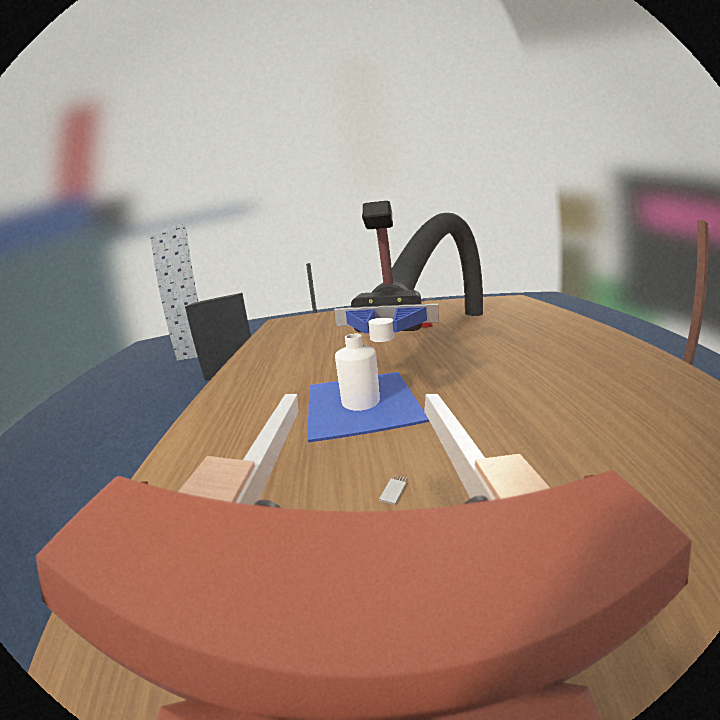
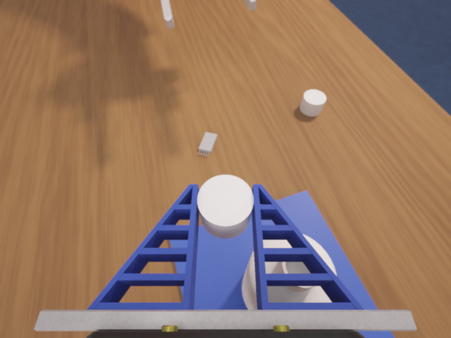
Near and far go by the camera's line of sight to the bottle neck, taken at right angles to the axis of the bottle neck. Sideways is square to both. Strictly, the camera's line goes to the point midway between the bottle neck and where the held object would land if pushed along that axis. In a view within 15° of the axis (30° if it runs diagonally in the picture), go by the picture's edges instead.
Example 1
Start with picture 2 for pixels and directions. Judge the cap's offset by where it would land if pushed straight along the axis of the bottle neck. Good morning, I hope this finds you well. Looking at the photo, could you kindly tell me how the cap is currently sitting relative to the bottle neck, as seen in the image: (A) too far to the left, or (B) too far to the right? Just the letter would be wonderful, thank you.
A
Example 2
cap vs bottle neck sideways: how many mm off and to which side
43.9 mm, left
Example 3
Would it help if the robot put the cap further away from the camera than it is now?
No
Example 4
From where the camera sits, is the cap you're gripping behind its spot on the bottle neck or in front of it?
Behind
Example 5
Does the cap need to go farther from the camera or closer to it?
Closer to the camera, by 5.2 mm.
